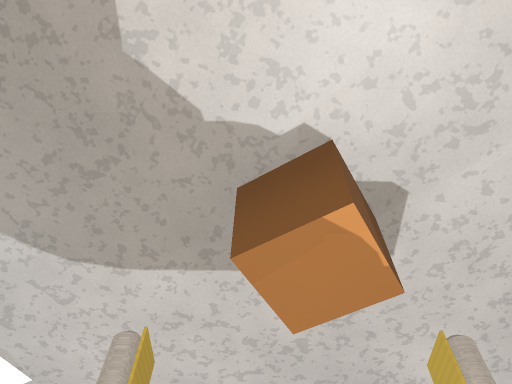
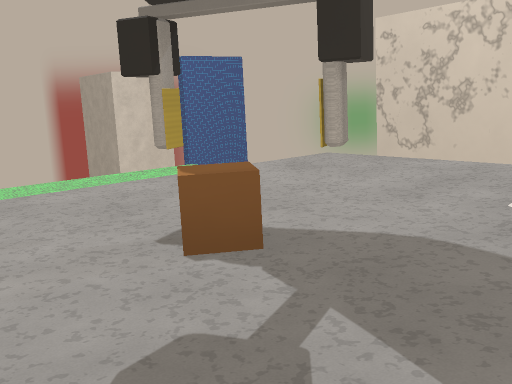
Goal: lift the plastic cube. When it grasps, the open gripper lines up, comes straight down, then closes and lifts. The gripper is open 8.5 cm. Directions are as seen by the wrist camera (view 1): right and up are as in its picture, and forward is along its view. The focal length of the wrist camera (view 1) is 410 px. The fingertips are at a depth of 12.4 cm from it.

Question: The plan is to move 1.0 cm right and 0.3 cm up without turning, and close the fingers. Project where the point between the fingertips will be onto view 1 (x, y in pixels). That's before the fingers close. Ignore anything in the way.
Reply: (323, 338)

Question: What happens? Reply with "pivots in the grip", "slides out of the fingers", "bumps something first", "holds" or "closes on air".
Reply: closes on air

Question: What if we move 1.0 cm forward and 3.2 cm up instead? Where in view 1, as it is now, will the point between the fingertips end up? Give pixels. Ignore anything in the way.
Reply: (289, 236)

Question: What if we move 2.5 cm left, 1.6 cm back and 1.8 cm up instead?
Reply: (202, 300)

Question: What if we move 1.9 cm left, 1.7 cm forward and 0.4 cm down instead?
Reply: (232, 338)

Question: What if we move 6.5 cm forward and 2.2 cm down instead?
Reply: (279, 340)
